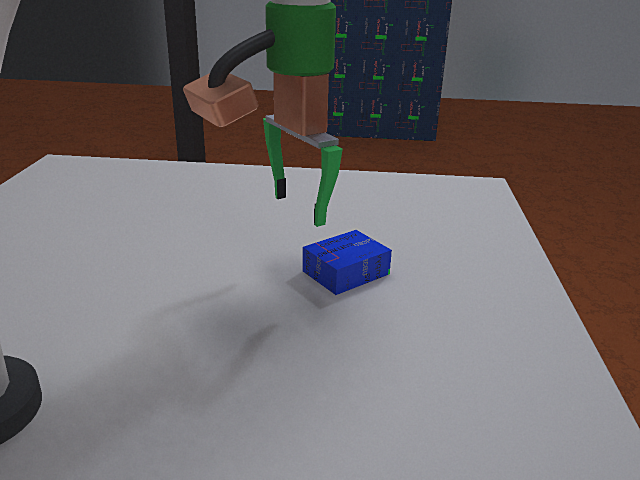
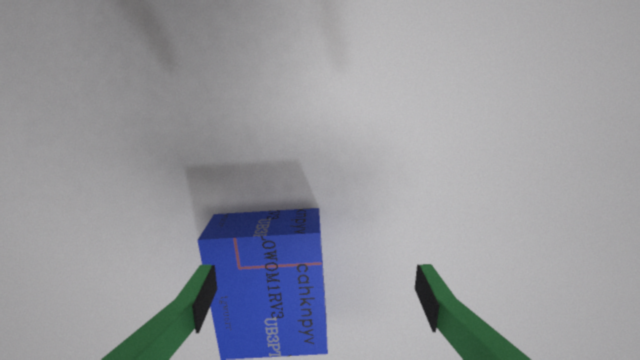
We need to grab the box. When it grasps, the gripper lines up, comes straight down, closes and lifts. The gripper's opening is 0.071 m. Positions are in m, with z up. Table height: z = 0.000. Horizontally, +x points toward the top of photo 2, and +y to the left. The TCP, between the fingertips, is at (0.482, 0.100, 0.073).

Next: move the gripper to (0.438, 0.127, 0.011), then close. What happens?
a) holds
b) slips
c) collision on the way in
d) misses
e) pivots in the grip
a

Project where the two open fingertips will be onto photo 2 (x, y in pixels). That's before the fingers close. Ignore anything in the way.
(204, 279) and (331, 279)

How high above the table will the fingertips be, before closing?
0.011 m
